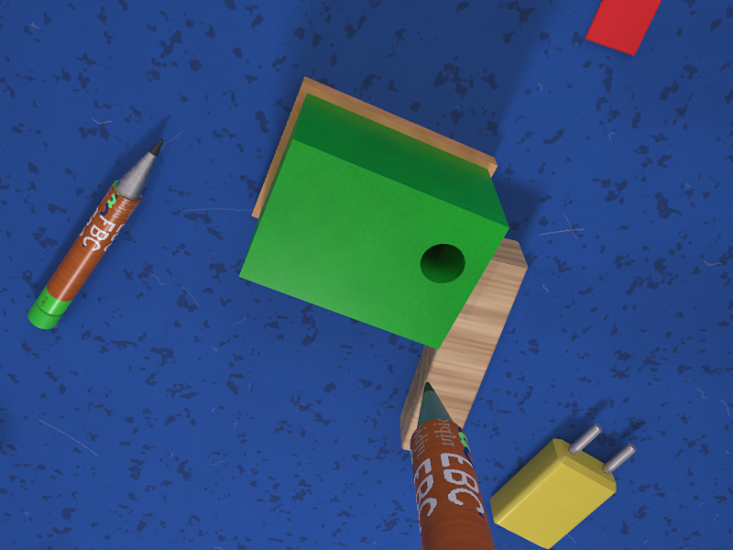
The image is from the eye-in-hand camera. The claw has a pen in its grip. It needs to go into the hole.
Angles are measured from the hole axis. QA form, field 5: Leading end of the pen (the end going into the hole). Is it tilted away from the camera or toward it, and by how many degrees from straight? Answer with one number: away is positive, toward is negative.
10°
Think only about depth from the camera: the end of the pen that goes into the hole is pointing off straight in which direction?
Away from the camera
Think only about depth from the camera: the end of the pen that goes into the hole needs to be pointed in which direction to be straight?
Toward the camera
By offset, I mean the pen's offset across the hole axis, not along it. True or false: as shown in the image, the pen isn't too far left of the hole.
False
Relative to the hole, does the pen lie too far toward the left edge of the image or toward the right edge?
It lies too far toward the left edge.
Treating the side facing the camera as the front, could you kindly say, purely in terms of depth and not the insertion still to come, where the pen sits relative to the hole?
In front of it
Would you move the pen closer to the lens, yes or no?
No
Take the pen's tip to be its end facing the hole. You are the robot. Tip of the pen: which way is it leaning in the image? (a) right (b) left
b
